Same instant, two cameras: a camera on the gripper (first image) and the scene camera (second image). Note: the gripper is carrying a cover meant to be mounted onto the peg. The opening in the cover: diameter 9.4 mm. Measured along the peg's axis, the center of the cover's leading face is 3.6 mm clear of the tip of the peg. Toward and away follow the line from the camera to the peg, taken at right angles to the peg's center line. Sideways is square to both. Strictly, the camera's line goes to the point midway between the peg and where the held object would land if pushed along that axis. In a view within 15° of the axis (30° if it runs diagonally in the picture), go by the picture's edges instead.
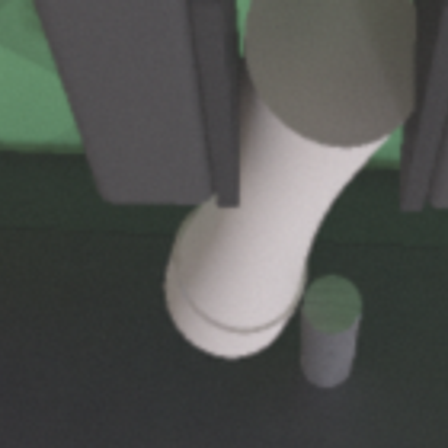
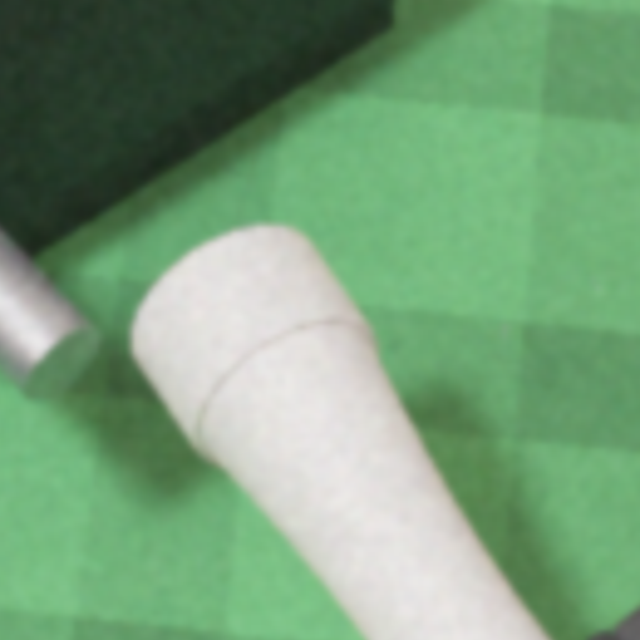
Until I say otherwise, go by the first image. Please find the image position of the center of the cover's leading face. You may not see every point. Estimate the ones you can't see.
(228,292)
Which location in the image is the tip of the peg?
(332,304)
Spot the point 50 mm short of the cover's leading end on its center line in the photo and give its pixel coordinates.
(293,145)
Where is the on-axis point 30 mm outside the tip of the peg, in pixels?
(341,217)
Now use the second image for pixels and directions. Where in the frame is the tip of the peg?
(62,364)
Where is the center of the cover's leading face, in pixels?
(222,299)
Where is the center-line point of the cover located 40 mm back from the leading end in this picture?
(438,613)
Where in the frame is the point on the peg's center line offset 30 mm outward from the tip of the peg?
(274,579)
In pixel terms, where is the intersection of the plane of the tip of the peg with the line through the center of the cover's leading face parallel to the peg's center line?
(197,275)
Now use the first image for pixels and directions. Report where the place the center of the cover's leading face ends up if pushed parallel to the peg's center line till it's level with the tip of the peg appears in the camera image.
(229,301)
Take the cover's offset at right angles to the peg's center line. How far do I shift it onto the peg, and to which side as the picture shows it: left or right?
16 mm to the right
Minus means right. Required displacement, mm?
-16 mm
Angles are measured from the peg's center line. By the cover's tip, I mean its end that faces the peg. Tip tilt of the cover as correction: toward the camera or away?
As correction, the tip should be tilted 3° toward the camera.
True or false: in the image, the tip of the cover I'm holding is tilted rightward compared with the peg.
False
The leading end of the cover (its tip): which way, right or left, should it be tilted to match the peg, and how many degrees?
Right, 11°
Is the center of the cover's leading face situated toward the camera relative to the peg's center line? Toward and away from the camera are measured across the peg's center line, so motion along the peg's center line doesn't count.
no
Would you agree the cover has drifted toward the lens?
No
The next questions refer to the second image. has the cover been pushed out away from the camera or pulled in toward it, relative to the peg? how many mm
pushed out away from the camera, 7 mm
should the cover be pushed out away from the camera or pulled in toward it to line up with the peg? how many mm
pulled in toward the camera, 7 mm
